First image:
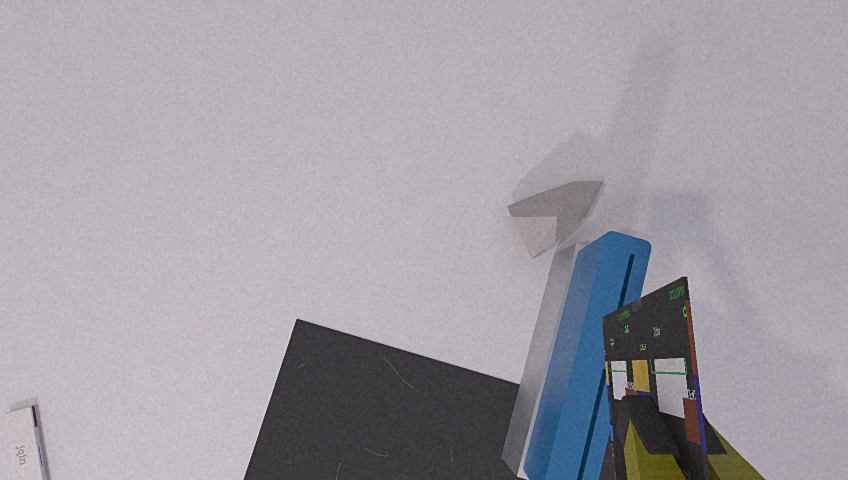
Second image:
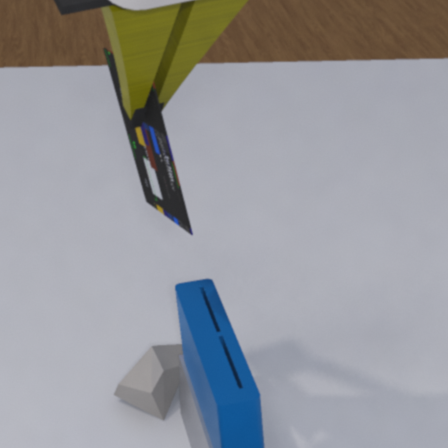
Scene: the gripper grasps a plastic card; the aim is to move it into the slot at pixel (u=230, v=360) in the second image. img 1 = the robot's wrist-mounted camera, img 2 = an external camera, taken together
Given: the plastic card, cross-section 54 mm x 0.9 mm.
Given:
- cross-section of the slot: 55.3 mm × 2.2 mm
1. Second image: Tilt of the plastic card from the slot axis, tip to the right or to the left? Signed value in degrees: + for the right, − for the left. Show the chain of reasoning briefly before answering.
Tip at (168, 218)
50 mm back along its center line: (145, 129)
If it were straight, that would be at (157, 127)
The difference has a component of 12.8 px to the left
At about 2.04 px/mm, that's 12.8 / 2.04 = 6.3 mm
Its back end leans asin(6.3 / 50) = 7° that way, so its tip points to the right
Final answer: 7

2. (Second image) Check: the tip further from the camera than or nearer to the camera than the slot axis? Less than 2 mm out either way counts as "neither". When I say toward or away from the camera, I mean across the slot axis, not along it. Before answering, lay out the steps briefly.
The second image: tip at (168, 218), slot at (230, 360)
The first image: tip at (609, 399), slot at (592, 425)
Let g be the gap along the axis, d the offset away from the second image's camera, and s the offset to the right in the second image
s ≈ -24.2 mm
In the second image it looks 77.0 mm out along the axis: 0.83 g + 0.55 d + 0.01 s = 77.0
In the first image it looks -10.3 mm across the axis (down is positive): -1.0 d - 0.06 s = -10.3
Solving: g = 85.3 mm, d = 11.8 mm
Final answer: Further

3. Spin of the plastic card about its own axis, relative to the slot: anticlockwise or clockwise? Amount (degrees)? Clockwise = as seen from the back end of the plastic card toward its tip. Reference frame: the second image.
Anticlockwise, 17°

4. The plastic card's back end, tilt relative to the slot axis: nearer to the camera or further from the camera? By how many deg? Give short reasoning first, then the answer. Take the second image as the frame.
If it were straight, the plastic card would be seen about 64° from end-on
It's seen about 64° from end-on
Its back end leans 64 - 64 = 0°
Final answer: 0°
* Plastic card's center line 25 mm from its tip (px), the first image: (625, 404)
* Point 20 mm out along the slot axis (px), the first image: (605, 432)
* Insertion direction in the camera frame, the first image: [0.02, 0.19, 0.98]
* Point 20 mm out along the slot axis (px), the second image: (227, 330)
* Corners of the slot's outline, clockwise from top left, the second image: (218, 335), (222, 335), (243, 387), (239, 388)
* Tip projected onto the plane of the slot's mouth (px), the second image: (185, 354)
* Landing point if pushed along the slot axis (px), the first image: (554, 380)
